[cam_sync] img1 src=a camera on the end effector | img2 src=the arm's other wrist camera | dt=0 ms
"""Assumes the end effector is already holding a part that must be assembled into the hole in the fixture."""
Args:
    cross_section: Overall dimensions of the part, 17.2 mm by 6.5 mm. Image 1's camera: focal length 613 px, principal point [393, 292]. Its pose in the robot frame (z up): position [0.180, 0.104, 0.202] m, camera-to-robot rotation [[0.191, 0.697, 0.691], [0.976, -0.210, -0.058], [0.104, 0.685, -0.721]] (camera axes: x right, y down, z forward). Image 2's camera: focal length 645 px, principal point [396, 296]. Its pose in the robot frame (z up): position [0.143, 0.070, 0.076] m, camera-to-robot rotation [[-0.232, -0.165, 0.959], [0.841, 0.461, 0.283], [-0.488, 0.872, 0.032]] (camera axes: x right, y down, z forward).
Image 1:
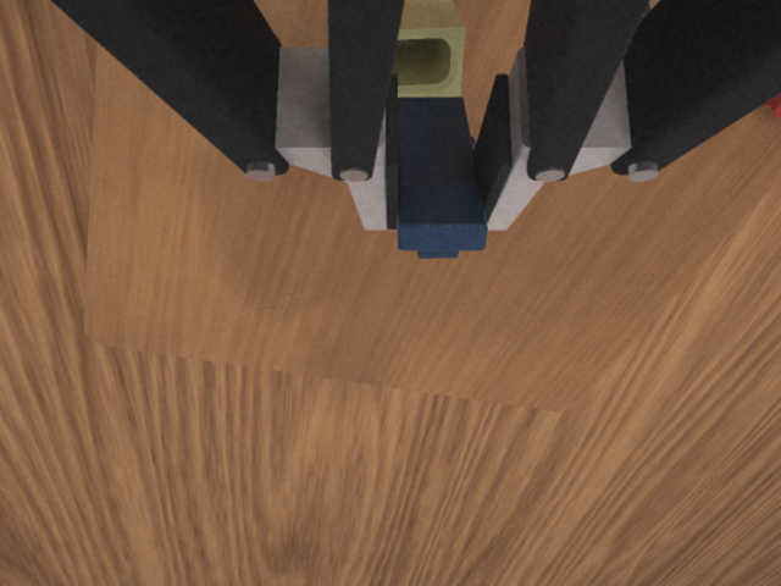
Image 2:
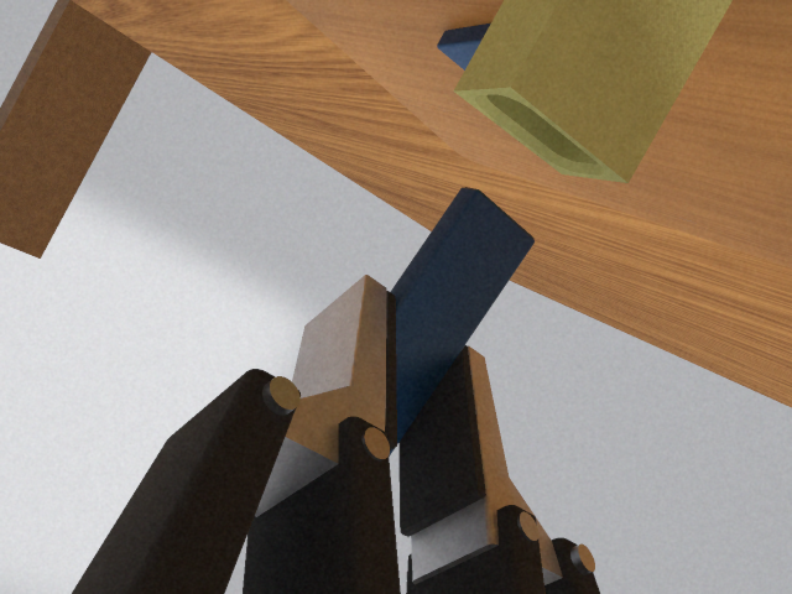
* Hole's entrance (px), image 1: [408, 65]
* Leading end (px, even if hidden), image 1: [429, 108]
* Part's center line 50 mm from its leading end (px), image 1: [440, 225]
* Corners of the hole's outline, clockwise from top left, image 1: [363, 43], [452, 39], [449, 85], [365, 89]
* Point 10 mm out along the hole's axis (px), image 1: [413, 81]
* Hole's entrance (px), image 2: [539, 136]
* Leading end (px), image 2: [500, 212]
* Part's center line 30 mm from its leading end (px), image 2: [411, 343]
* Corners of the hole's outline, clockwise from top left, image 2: [474, 100], [513, 99], [604, 172], [561, 167]
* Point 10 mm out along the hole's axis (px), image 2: [512, 185]
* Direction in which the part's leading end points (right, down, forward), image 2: [0.56, -0.83, 0.02]
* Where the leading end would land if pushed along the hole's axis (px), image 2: [537, 146]
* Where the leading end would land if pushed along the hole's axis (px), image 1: [422, 83]

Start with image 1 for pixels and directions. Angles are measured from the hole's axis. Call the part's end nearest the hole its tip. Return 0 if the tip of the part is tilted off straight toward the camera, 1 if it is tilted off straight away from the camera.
1

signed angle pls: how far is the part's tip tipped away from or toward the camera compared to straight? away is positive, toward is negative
+2°

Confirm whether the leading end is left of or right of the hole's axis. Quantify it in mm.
Right, 2.2 mm

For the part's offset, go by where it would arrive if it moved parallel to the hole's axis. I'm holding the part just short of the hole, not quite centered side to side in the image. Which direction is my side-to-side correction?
Leftward.

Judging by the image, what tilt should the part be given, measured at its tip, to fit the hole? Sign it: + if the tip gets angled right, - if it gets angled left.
-6°

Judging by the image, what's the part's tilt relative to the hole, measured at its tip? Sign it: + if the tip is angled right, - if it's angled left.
6°

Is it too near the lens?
No

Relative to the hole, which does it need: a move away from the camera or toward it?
toward
